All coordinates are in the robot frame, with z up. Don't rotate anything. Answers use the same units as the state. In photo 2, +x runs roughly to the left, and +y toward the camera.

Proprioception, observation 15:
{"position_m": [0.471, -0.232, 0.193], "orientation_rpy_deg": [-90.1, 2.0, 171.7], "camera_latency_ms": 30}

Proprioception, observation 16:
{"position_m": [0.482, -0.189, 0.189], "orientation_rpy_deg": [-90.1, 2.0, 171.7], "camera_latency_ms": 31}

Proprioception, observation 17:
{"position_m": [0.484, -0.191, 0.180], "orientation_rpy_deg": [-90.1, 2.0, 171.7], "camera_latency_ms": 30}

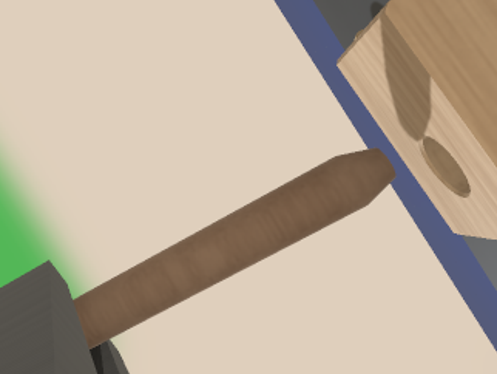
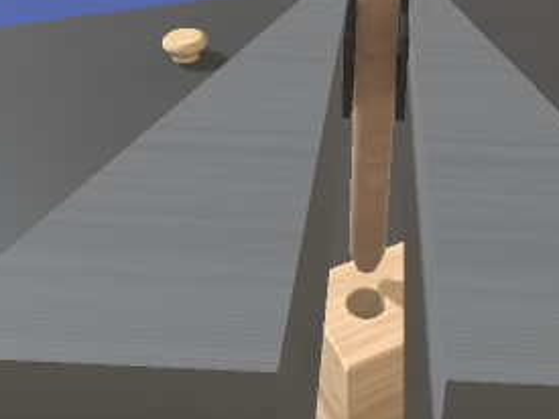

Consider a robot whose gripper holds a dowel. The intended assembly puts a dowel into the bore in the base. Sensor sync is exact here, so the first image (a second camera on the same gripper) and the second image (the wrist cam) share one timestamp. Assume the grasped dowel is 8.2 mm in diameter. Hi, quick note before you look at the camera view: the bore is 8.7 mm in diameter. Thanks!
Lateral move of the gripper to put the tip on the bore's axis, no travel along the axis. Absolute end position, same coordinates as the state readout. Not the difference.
[0.485, -0.184, 0.180]
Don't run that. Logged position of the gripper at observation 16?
[0.482, -0.189, 0.189]
